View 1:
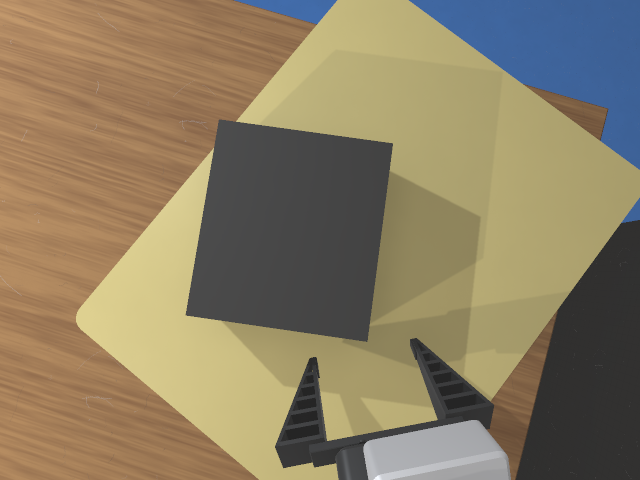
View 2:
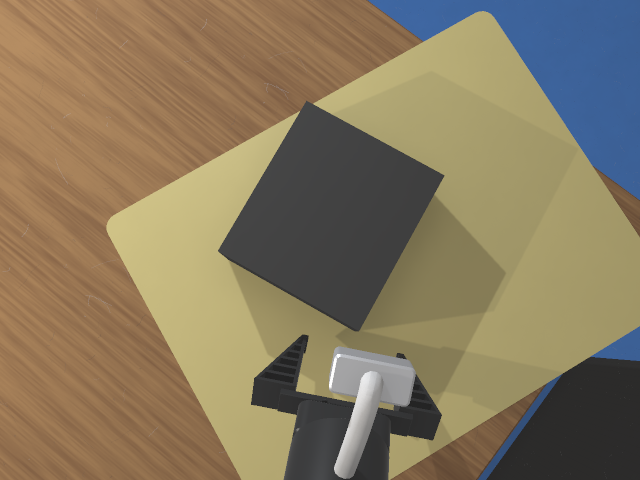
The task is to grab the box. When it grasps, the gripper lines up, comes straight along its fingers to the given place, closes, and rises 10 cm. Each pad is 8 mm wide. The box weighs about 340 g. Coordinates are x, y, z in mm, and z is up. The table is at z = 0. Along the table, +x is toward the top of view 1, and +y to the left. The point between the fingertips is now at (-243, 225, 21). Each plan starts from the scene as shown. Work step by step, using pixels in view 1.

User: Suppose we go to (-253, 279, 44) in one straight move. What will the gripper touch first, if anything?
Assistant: Path of the gripper's tip: (363, 351) to (297, 368)
Height above the table: 21 mm to 44 mm
Nothing is in the way.
Answer: Nothing

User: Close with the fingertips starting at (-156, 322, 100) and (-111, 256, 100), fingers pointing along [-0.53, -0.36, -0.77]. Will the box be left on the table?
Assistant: Open fingertips: (229, 239) and (328, 174)
Their height above the table: 100 mm
Way in: clear.
Between the pads: nothing. They close 42 mm short of it.
Answer: Yes.

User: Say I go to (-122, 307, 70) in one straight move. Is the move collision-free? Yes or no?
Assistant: Path of the gripper's tip: (363, 351) to (259, 198)
Height above the table: 21 mm to 70 mm
After 36 mm, a finger hits the box at (292, 325).
Answer: No

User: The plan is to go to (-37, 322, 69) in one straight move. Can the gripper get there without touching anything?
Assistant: Path of the gripper's tip: (363, 351) to (242, 90)
Height above the table: 21 mm to 69 mm
After 30 mm, a finger hits the box at (301, 326).
Answer: No.
